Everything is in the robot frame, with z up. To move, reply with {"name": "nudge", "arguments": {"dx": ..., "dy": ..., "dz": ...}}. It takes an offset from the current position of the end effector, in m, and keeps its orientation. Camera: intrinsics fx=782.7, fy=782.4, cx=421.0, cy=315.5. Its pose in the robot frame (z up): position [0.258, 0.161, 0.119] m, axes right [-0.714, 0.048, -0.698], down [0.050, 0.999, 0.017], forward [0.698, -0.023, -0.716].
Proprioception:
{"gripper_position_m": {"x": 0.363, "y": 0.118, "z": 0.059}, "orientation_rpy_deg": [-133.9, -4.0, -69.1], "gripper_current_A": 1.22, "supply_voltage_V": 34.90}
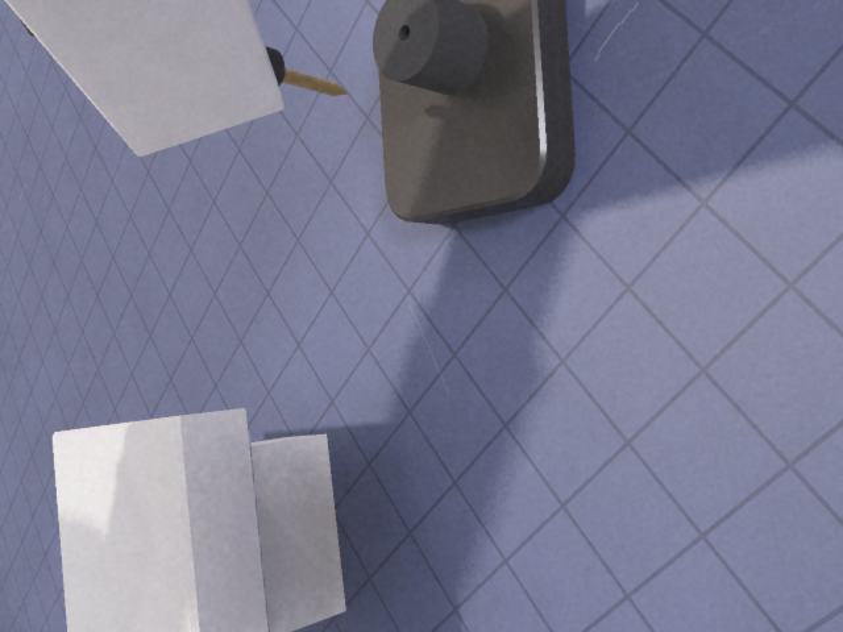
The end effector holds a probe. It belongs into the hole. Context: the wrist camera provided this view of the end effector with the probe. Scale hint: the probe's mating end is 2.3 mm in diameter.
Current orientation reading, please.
[-133.9, -4.0, -69.1]
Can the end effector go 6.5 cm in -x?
{"name": "nudge", "arguments": {"dx": -0.065, "dy": 0.000, "dz": 0.000}}
